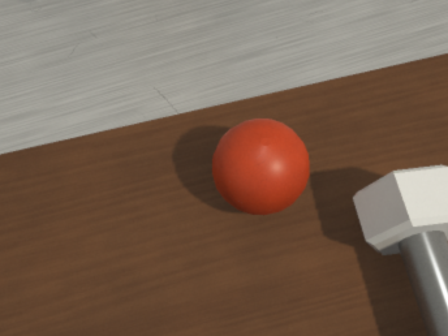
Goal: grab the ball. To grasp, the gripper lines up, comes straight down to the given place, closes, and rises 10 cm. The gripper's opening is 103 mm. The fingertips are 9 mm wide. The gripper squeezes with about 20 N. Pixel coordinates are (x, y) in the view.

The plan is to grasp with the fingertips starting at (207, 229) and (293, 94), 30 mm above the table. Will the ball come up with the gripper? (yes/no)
yes
